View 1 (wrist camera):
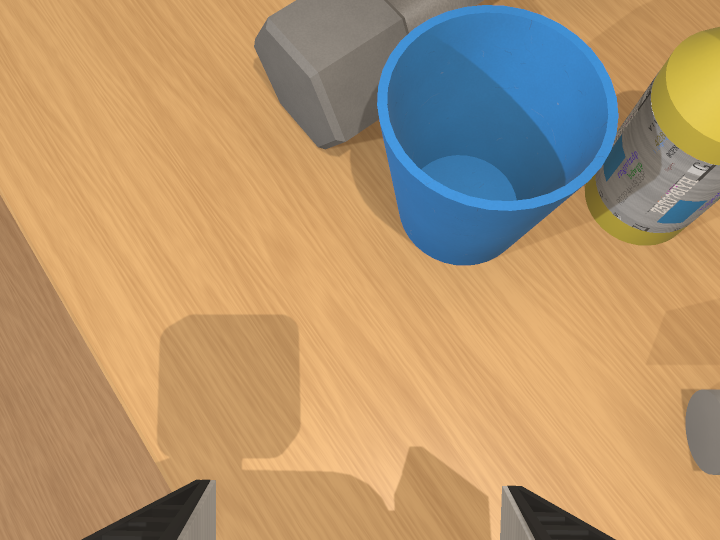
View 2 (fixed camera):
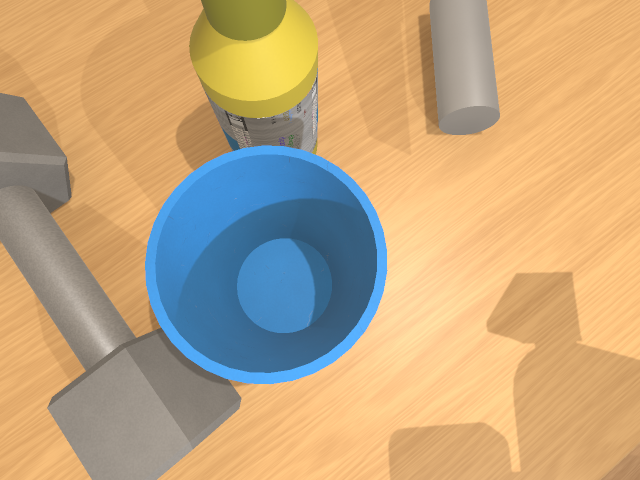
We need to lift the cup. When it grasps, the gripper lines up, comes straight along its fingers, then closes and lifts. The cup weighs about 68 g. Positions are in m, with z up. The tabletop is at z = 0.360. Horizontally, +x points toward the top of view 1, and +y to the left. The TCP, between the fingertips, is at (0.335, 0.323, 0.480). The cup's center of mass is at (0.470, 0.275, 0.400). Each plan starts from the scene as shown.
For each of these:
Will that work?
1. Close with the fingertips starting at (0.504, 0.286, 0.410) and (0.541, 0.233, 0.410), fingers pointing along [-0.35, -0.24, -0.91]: No
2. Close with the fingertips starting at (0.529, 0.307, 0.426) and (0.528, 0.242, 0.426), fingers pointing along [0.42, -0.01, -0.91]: No
